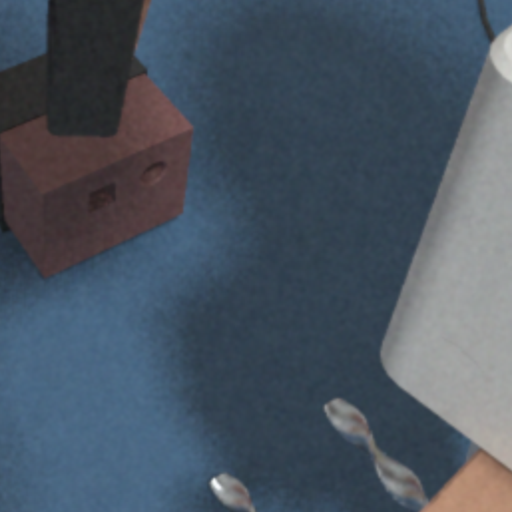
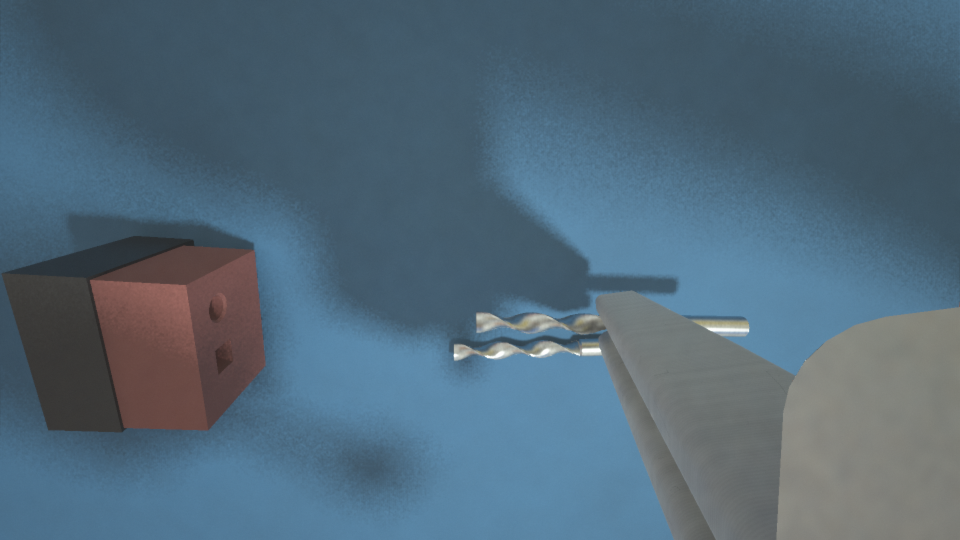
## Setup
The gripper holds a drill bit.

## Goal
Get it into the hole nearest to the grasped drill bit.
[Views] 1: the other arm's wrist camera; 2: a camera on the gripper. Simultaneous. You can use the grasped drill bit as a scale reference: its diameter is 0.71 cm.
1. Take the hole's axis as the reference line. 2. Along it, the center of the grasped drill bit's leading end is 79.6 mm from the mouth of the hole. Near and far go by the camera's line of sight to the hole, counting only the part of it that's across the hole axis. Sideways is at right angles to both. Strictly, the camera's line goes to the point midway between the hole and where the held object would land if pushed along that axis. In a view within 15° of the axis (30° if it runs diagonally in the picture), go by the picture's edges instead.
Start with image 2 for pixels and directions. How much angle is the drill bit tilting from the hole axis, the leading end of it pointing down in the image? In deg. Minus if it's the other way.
+2
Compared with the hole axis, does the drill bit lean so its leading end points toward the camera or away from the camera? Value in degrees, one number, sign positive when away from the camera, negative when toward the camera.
0
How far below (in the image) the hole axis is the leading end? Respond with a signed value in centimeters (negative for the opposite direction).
0.0
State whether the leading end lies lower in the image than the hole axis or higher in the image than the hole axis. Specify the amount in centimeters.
0.0 cm
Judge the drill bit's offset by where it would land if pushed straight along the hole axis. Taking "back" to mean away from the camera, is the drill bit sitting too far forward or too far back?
too far back
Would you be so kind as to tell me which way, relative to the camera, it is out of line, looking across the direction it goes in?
Away from the camera
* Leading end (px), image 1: (333, 403)
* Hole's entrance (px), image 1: (153, 174)
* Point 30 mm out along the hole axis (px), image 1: (216, 249)
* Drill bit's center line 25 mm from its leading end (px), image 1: (406, 489)
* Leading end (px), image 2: (476, 322)
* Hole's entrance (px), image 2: (218, 307)
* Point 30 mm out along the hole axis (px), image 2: (318, 313)
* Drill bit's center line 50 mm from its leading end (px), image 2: (624, 324)
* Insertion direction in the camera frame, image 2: [-1.00, -0.06, -0.07]
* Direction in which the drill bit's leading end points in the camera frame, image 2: [-1.00, -0.03, -0.07]
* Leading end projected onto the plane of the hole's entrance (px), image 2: (222, 309)
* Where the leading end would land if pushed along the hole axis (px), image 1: (149, 180)
